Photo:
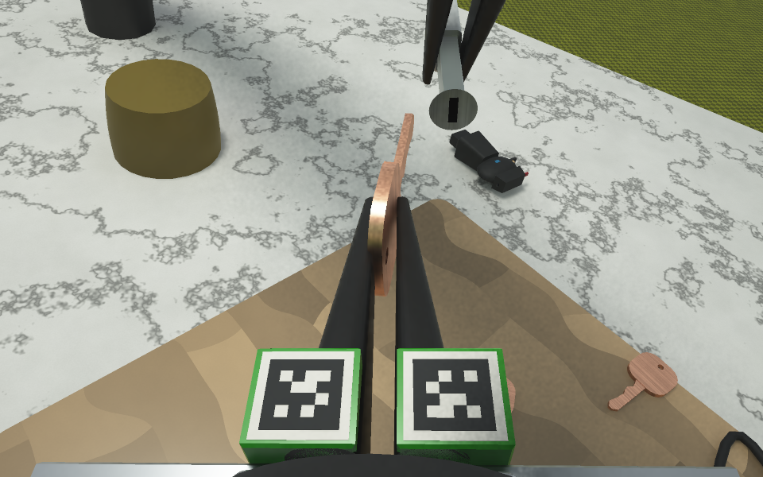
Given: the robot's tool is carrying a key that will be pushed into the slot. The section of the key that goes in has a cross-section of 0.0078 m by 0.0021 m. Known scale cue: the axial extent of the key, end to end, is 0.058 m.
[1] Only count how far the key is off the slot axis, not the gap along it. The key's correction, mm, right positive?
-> 12.3 mm

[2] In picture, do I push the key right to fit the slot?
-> Yes

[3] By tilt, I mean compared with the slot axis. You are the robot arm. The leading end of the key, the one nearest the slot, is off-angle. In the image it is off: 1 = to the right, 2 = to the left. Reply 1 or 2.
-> 1

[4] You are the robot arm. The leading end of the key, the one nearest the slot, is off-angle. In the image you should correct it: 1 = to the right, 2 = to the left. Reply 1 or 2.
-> 2

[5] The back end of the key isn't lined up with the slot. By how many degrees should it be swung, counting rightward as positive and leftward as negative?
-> +8.0°
